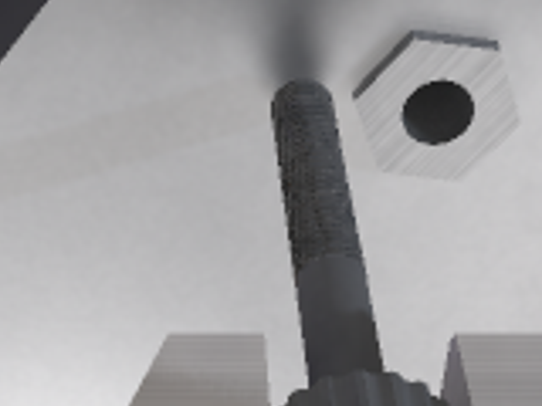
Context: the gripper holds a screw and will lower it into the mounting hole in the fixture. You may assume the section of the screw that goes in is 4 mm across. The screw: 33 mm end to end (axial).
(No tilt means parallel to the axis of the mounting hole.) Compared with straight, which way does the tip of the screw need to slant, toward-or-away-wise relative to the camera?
Away from the camera
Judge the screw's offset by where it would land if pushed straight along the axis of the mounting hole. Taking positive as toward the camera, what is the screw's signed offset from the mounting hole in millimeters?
+4 mm
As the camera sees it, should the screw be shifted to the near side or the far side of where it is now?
the far side
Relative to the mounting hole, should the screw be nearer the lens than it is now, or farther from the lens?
Farther
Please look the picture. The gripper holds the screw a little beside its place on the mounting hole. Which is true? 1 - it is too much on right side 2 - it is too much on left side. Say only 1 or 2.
2
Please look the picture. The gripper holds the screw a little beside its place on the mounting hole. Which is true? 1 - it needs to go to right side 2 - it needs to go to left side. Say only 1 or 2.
1
